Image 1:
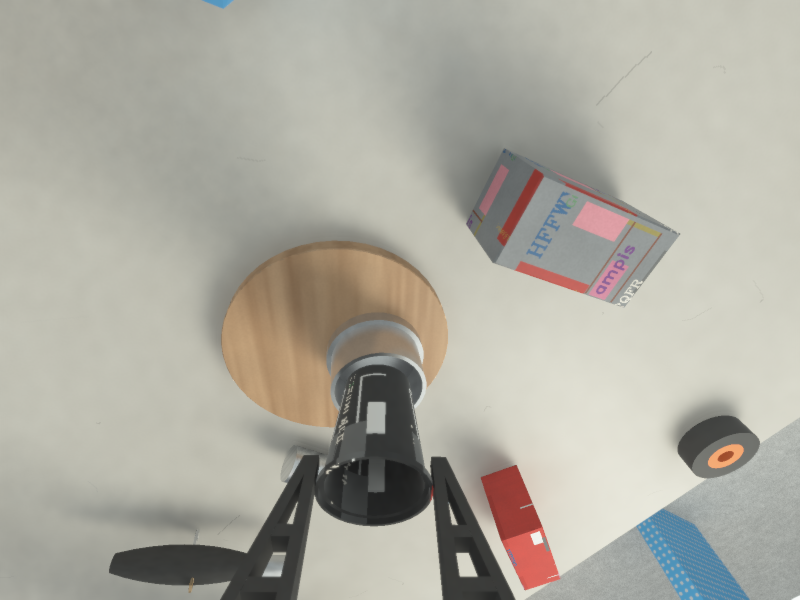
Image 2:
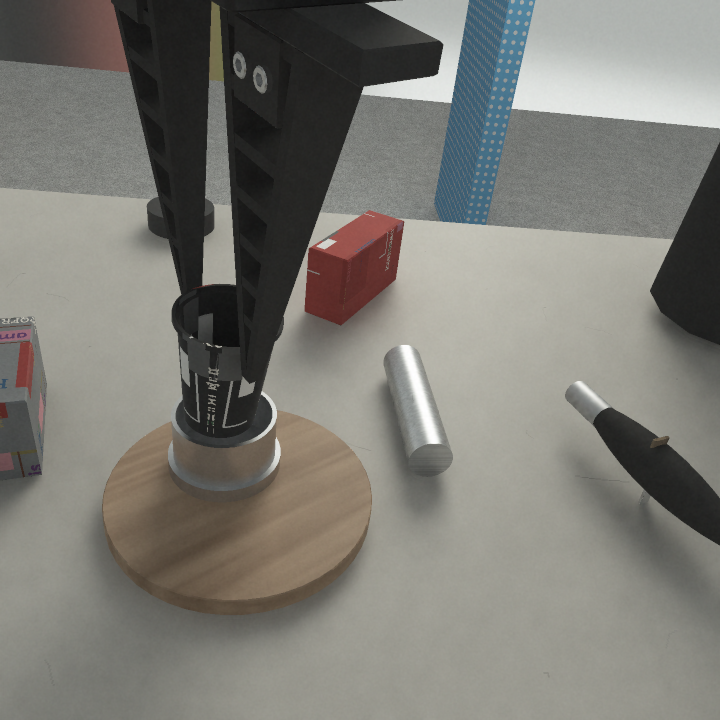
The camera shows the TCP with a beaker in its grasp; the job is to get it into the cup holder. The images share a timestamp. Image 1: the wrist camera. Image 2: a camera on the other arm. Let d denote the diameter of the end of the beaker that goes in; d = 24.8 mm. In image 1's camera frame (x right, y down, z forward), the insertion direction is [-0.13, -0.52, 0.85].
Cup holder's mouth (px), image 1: [379, 390]
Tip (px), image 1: [377, 388]
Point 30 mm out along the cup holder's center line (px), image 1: [386, 455]
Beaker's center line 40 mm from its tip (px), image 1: [374, 485]
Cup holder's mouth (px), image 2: [224, 413]
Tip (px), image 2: [219, 412]
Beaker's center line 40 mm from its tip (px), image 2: [228, 322]
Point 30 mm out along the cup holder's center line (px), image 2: [224, 343]
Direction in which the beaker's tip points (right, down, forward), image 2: [-0.19, 0.77, 0.61]
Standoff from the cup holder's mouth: 1.4 mm
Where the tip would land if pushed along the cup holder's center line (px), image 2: [219, 416]
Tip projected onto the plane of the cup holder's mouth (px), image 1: [377, 386]
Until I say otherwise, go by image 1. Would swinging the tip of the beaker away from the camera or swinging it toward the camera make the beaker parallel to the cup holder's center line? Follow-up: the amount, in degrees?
Away, 1°
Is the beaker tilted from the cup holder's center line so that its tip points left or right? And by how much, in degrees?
Right, 6°
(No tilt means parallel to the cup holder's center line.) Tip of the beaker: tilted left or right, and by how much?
Right by 6°
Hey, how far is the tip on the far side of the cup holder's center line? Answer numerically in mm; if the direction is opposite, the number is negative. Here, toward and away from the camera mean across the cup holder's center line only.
-2.4
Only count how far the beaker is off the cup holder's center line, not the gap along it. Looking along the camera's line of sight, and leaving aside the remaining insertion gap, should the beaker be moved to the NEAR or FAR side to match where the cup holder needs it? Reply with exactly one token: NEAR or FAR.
FAR
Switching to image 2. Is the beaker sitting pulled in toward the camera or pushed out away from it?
Pulled in toward the camera, 1.7 mm.
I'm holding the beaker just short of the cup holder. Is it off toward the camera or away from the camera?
It's off toward the camera.
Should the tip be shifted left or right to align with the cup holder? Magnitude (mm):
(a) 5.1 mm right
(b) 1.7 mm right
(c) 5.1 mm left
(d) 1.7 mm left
b
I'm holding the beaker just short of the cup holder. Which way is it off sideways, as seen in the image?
Left.
